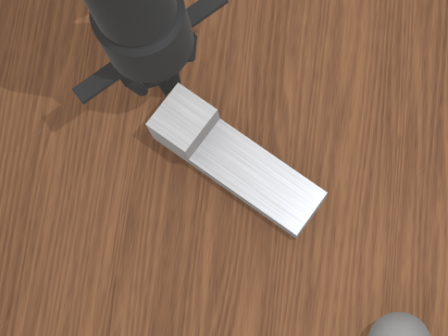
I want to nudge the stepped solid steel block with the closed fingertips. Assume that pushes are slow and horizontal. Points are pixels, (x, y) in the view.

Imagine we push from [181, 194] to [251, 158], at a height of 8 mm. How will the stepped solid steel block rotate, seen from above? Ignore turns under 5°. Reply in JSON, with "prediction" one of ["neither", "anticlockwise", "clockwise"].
{"prediction": "anticlockwise"}
